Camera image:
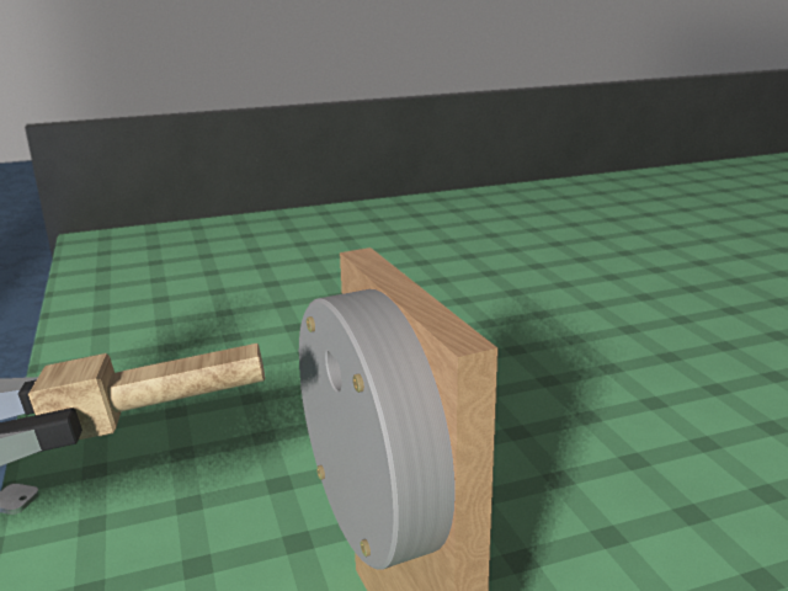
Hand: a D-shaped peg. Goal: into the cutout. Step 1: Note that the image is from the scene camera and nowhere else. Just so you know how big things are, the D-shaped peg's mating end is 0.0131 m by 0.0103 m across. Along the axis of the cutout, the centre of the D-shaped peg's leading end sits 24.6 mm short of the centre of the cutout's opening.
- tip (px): x=261, y=360
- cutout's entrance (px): x=333, y=369
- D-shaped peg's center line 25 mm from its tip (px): x=181, y=377
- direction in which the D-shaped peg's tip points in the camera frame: [0.97, -0.20, 0.12]
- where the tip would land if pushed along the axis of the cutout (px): x=334, y=344
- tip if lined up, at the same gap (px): x=261, y=385
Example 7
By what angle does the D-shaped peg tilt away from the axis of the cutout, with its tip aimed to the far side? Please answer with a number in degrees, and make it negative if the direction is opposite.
-14.3
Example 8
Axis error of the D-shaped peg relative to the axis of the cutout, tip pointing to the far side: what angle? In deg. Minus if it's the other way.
-14.3
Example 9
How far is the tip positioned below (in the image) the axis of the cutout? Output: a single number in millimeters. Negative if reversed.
-7.9
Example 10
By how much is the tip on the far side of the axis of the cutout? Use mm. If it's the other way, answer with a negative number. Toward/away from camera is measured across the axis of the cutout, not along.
-7.8
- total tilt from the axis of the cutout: 14.3°
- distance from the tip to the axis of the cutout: 11.1 mm
